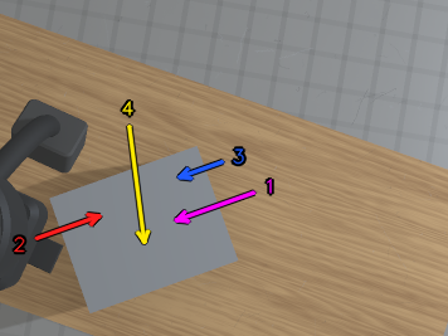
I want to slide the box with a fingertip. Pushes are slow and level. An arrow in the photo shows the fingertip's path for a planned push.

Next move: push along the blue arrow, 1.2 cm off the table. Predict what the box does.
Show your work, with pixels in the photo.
The push goes from (222, 162) to (179, 177).
In the photo, it goes mostly left.
The center of mass is at (143, 229).
The push's line passes above the center of mass.
Pushing left, above the center of mass, turns it counterclockwise.
Answer: It slides, and turns counterclockwise by about 15° (seen from above).
